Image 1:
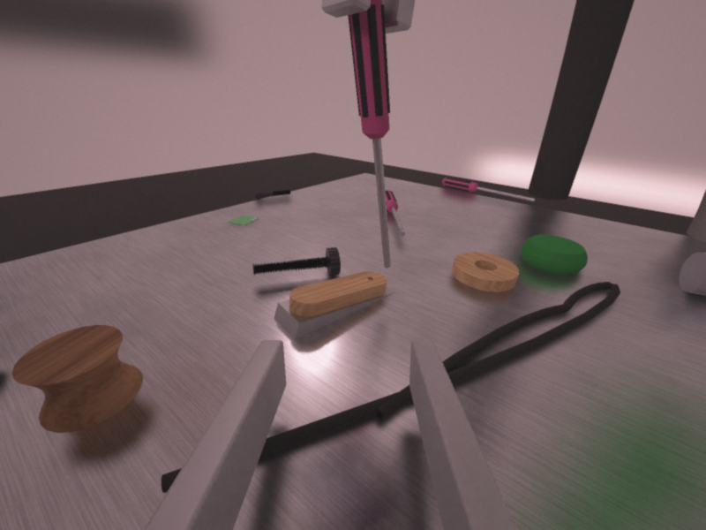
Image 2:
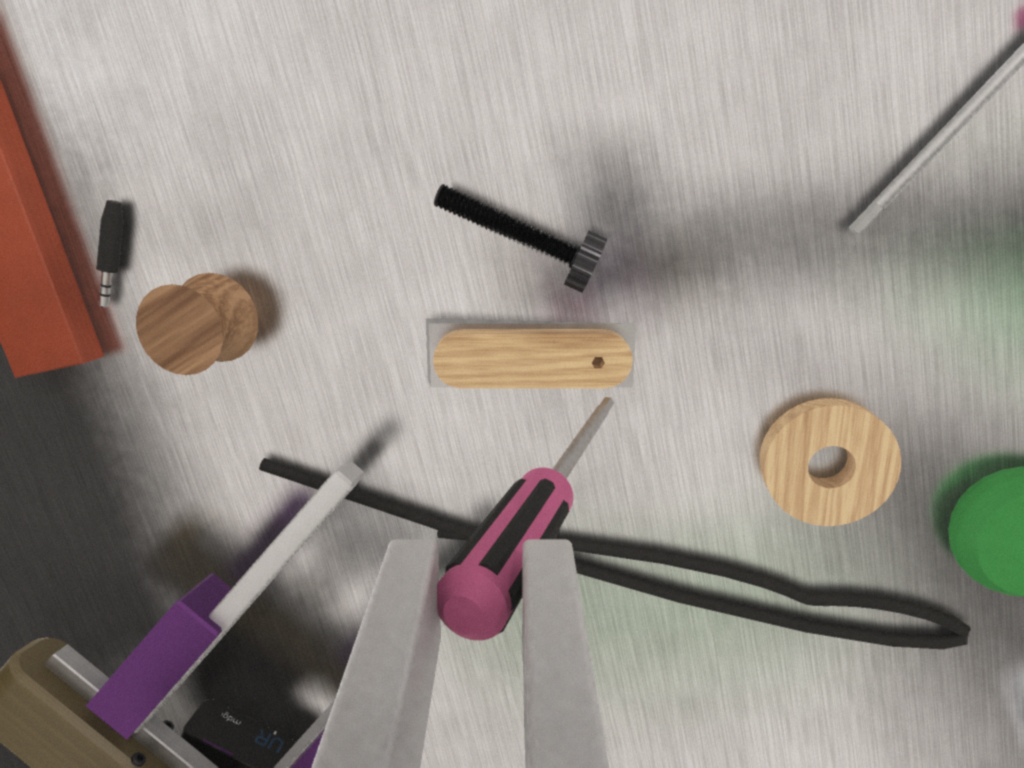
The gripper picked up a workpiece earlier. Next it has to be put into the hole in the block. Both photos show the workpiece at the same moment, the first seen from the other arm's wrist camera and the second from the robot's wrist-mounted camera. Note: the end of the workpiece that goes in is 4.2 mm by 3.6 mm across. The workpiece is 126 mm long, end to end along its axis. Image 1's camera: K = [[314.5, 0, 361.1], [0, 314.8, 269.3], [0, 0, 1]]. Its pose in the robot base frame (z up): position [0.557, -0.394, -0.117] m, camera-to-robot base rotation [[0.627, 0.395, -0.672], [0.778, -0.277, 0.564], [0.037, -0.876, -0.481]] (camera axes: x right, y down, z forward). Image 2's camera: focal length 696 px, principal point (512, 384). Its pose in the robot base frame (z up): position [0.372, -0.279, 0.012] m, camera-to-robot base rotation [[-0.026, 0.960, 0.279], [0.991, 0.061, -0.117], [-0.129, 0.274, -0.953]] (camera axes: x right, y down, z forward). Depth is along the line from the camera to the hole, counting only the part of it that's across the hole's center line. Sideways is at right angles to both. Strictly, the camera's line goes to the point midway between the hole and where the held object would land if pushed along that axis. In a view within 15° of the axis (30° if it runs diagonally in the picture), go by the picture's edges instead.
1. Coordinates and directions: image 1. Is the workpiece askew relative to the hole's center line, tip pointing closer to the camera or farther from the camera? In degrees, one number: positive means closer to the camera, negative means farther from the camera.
-13
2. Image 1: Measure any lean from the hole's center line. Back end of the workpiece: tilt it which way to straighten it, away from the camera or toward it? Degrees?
Away from the camera, 13°
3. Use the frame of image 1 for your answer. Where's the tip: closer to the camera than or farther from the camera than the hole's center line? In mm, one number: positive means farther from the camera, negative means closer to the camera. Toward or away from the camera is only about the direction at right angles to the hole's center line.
-5.3
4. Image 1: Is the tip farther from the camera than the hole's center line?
No
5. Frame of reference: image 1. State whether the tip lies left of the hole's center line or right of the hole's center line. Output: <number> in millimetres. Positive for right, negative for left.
8.8
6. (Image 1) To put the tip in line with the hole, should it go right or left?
Left
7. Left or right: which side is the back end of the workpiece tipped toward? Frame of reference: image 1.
Left
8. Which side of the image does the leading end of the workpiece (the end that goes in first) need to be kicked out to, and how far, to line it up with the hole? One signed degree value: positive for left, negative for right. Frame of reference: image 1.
13°
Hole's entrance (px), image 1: (370, 278)
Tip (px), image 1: (387, 266)
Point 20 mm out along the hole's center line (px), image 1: (375, 249)
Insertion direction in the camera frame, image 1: [-0.13, 0.91, 0.40]
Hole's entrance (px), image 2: (598, 362)
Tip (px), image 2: (607, 402)
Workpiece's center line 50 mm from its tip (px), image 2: (572, 454)
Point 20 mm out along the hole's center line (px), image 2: (605, 378)
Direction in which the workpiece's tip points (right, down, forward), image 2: [0.31, -0.24, 0.92]
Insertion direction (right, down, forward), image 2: [0.00, -0.28, 0.96]
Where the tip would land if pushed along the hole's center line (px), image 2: (603, 391)
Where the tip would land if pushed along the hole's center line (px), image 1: (384, 284)
